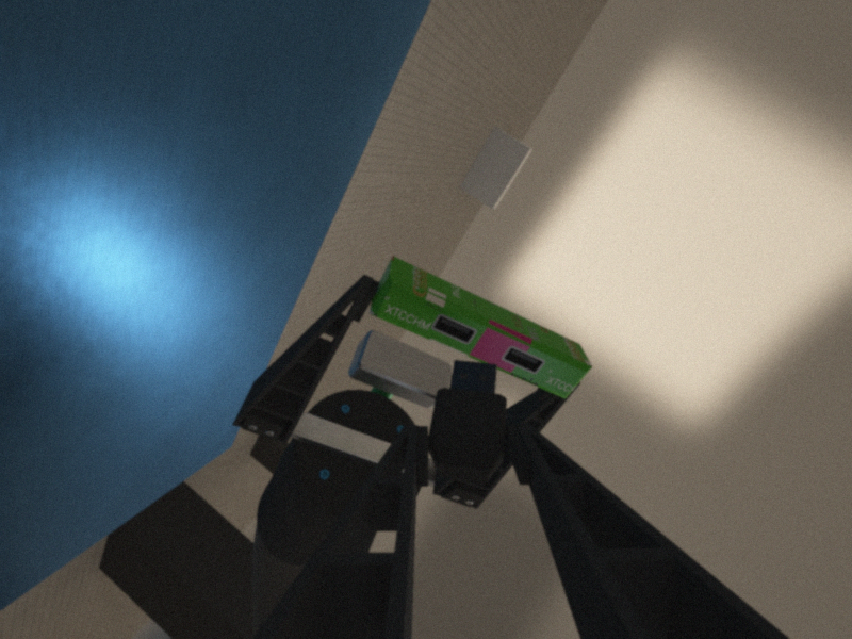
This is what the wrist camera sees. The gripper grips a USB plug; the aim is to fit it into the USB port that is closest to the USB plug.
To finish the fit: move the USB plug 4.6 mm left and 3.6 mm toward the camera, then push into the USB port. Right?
Not yet. Swing the USB plug's tail end 12° right and 12° toward the camera, pivoting on its tip. Twist it 28° clockwise, as seen from its tail end. Then make that move, and push it straight in.

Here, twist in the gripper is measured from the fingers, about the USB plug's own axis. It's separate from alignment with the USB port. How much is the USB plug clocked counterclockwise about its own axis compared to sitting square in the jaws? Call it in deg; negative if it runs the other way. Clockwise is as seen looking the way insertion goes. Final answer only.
1

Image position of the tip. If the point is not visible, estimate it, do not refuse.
[475, 366]

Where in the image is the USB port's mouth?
[454, 329]

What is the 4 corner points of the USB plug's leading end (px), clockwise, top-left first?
[454, 359], [497, 363], [496, 374], [454, 369]

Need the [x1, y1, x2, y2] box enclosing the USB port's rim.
[433, 315, 475, 342]

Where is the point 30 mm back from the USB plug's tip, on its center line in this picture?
[463, 463]

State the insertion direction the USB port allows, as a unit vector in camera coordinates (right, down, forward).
[0.00, -0.49, 0.87]

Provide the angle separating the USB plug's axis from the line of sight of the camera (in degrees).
49°

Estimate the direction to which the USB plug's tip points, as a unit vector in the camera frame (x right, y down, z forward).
[0.17, -0.68, 0.72]

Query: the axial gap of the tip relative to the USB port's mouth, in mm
15.9 mm

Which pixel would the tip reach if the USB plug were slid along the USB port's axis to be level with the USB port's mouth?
[470, 336]

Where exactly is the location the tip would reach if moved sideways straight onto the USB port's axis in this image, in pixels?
[457, 358]
